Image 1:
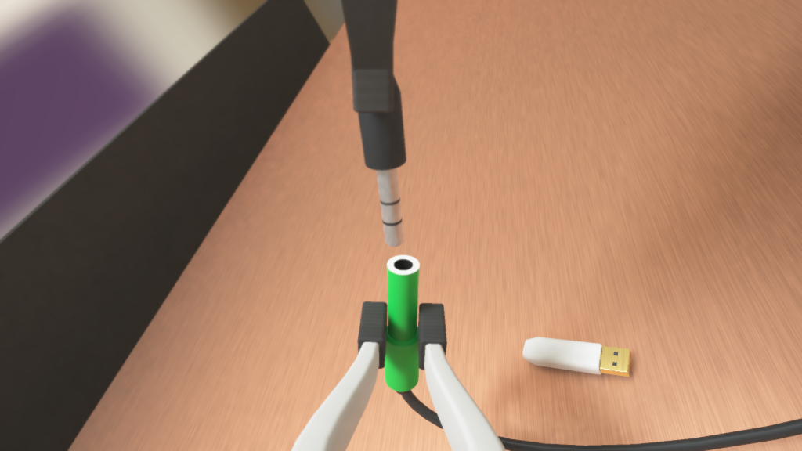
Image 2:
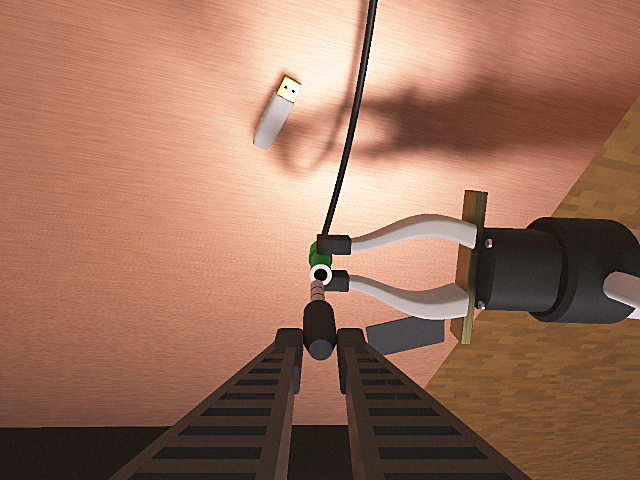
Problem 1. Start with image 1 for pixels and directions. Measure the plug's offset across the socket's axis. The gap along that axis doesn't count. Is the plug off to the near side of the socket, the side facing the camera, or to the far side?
far

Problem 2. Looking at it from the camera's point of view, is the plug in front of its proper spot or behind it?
behind

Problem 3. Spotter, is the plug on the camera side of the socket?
No

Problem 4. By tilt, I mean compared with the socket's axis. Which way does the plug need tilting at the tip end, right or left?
Left

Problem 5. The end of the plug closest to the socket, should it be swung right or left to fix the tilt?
It should be swung left.

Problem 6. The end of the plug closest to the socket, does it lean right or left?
It leans right.

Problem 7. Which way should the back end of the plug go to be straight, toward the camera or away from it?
Away from the camera, by 2°.

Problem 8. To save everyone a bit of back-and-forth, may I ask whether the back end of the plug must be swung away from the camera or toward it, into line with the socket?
Away

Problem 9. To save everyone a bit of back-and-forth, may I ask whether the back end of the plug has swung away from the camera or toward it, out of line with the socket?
Toward

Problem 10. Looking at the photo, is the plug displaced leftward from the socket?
Yes

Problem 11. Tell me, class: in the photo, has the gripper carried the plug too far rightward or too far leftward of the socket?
It has carried it too far leftward.

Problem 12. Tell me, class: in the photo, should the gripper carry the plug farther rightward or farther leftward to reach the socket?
It should carry it farther rightward.
